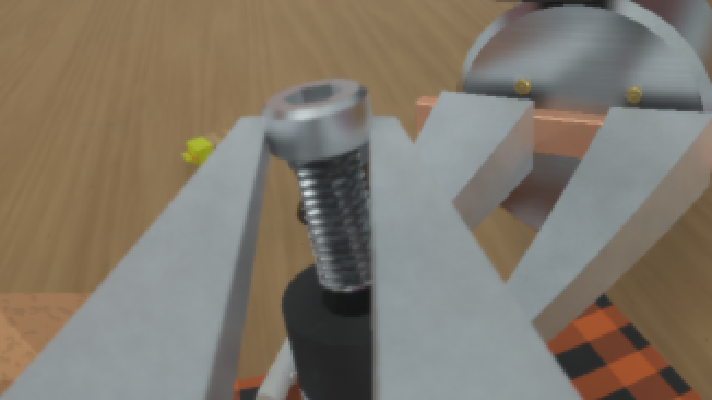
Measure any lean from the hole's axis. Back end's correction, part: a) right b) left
a

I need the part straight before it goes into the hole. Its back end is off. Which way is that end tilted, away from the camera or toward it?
Away from the camera.

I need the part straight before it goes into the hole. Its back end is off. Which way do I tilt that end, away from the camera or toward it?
Toward the camera.
